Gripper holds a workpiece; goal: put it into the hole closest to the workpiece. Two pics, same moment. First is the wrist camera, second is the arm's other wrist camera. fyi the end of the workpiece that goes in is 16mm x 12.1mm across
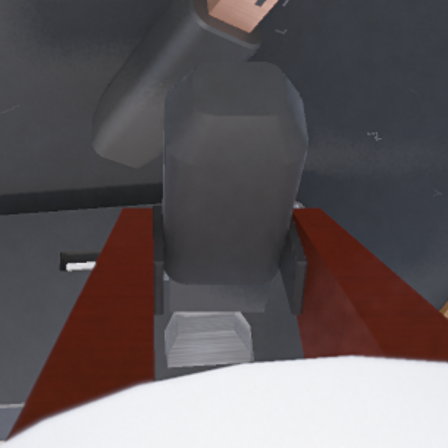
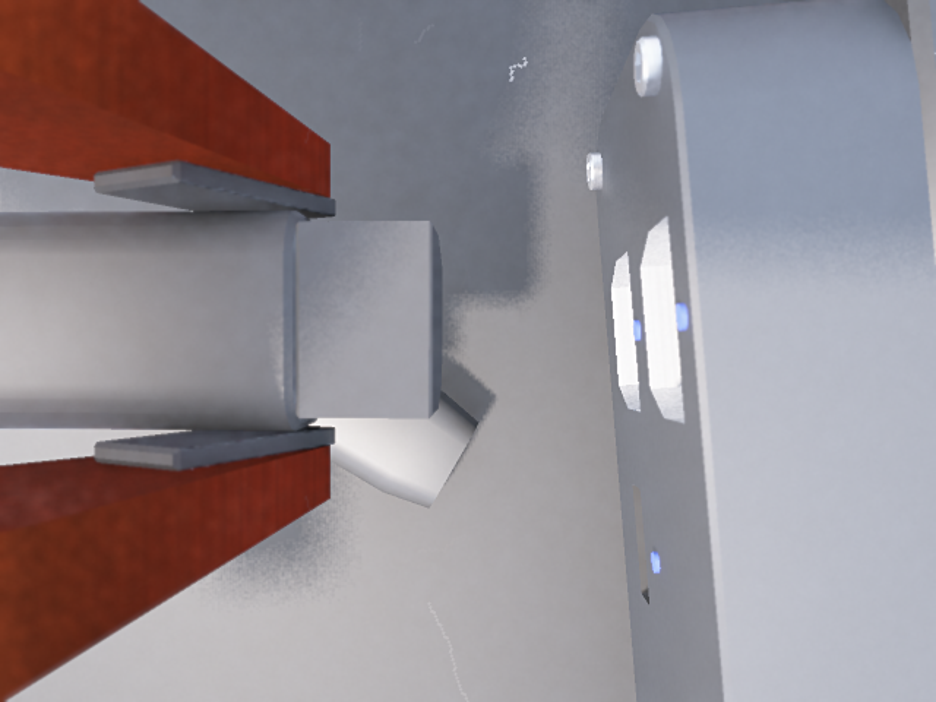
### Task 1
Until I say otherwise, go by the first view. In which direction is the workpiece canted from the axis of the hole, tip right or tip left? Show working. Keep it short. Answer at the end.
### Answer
Tip at (215, 282)
30 mm back along its center line: (228, 173)
If it were straight, that would be at (212, 175)
The difference has a component of 16.3 px right
At about 7.01 px/mm, that's 16.3 / 7.01 = 2.3 mm
Its tail end leans asin(2.3 / 30) = 4° that way, so its tip points left
So: Left
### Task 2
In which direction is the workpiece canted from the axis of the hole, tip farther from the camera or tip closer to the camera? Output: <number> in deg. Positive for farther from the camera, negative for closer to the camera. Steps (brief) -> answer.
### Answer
Tip at (215, 282)
30 mm back along its center line: (228, 173)
If it were straight, that would be at (212, 175)
The difference has a component of 1.8 px farther from the camera
At about 5.5 px/mm, that's 1.8 / 5.5 = 0.3 mm
Its tail end leans asin(0.3 / 30) = 1° that way, so its tip points closer to the camera
So: -1
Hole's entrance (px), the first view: (207, 334)
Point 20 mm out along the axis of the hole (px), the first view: (205, 281)
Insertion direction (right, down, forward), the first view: [0.08, 0.57, 0.82]
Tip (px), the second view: (437, 321)
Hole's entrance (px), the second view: (659, 323)
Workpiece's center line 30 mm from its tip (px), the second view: (103, 321)
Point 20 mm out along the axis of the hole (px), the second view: (431, 341)
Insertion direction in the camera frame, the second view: [1.00, -0.08, -0.03]
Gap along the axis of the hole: 19.3 mm
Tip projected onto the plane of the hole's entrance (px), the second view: (657, 305)
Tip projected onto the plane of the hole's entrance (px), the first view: (216, 333)
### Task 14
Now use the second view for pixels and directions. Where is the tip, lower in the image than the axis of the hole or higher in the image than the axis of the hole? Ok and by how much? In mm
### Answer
Higher, 1.7 mm
